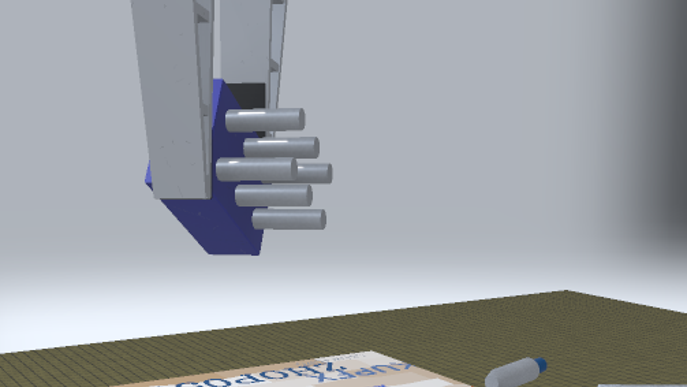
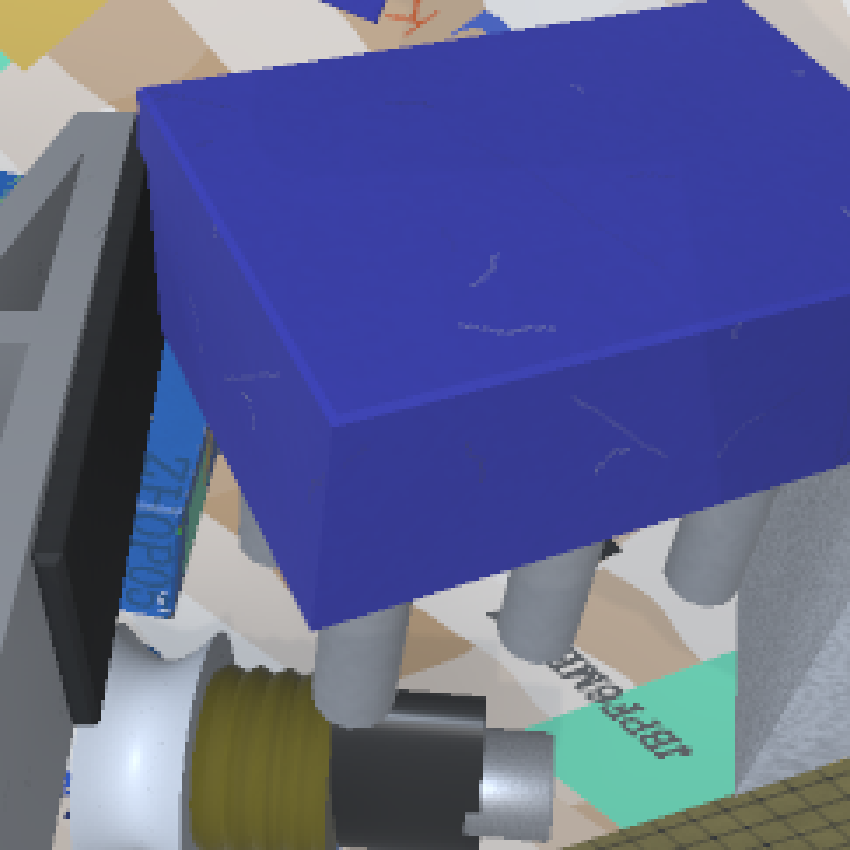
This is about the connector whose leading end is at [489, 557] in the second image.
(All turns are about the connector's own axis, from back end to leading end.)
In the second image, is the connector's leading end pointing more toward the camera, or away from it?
away
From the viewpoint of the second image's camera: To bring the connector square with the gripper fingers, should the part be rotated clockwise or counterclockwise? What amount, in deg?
25 degrees clockwise
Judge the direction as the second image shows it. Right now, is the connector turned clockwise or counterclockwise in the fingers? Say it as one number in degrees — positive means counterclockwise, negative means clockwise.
25
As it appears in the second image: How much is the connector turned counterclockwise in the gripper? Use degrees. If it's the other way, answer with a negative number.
25
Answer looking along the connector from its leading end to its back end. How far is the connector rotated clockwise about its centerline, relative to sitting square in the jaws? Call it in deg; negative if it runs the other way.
25
